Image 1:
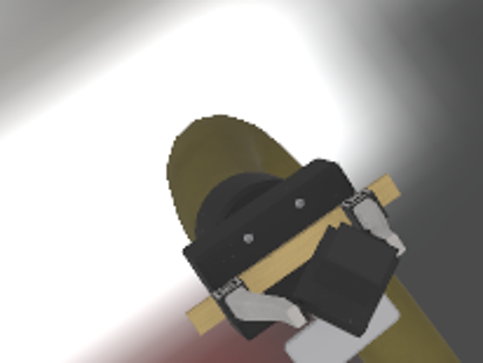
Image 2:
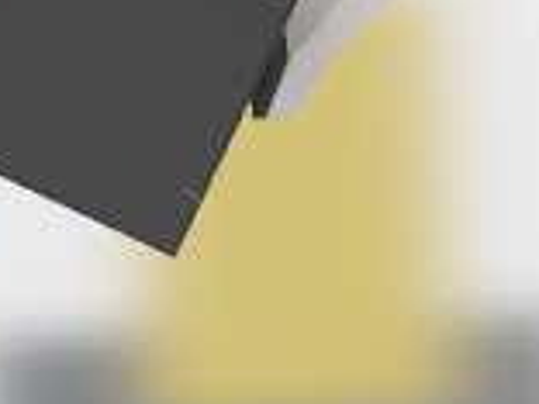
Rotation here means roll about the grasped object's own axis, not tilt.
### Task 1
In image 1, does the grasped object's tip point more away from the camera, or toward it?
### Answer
Toward
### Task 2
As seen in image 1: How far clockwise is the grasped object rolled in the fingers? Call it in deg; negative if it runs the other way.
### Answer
-28
